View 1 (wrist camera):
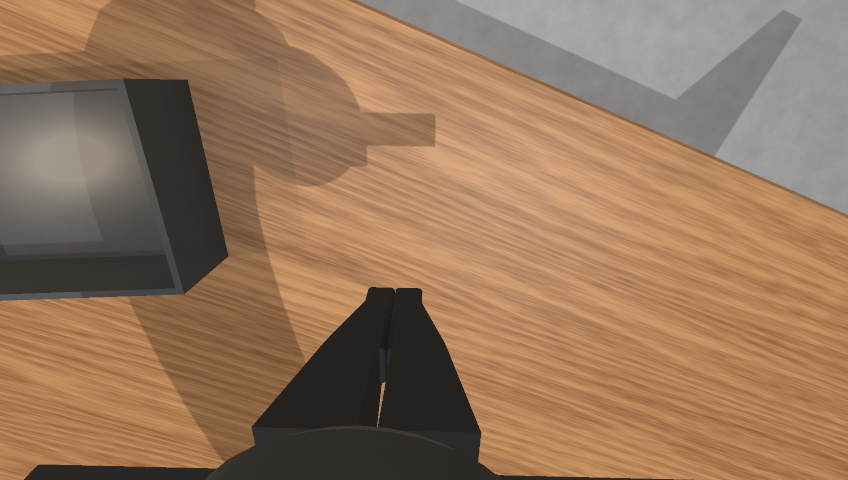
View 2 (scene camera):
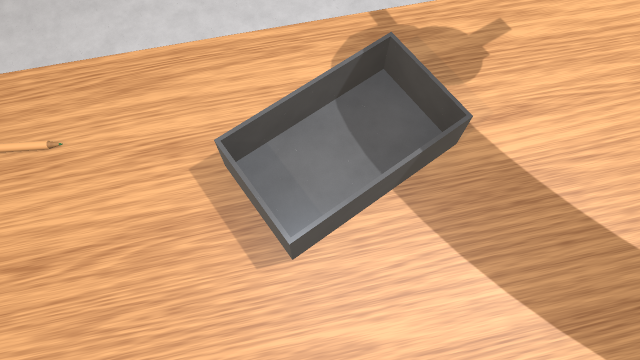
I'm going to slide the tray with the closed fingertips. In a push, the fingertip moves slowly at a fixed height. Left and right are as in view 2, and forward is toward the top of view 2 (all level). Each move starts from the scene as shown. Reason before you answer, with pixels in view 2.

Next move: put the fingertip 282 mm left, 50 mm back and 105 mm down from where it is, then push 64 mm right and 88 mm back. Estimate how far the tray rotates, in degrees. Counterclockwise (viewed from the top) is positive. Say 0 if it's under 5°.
Center of mass: (343, 146)
Path: (255, 87) to (320, 169)
Looking along the push, its line passes 32 mm right of the center of mass.
Pushing on the right turns it counterclockwise.
Answer: 24

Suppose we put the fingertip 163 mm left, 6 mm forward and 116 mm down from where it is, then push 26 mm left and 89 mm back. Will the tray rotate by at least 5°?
Center of mass: (343, 146)
Path: (373, 47) to (350, 122)
The line of the push goes through the center of mass.
The fingertip meets that side 52° from head-on, so it slides along it, and the force ends up left of the center of mass.
That turns it clockwise.
Answer: Yes.

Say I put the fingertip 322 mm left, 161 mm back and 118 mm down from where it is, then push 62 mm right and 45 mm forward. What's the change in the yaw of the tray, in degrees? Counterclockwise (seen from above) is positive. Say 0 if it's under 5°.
Center of mass: (343, 146)
Path: (206, 197) to (276, 153)
Looking along the push, its line passes 35 mm left of the center of mass.
Pushing on the left turns it clockwise.
Answer: -9
